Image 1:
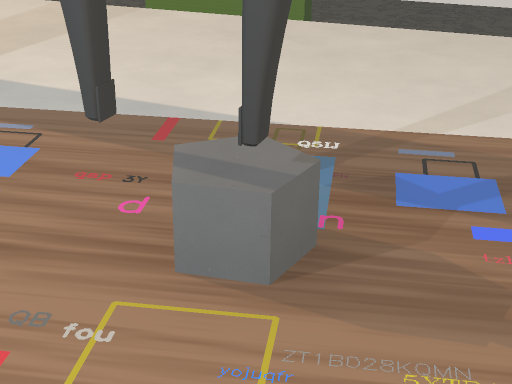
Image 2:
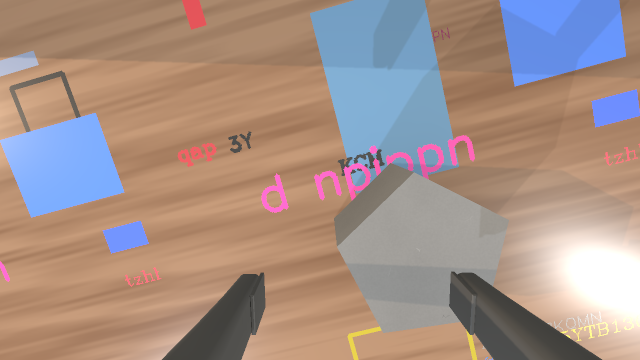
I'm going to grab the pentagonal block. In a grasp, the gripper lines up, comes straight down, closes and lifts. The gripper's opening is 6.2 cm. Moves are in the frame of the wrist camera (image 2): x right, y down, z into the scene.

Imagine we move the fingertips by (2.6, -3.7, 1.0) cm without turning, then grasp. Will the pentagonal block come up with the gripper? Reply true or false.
false

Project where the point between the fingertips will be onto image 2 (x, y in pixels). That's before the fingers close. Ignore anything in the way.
(424, 180)

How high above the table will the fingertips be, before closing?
3.6 cm
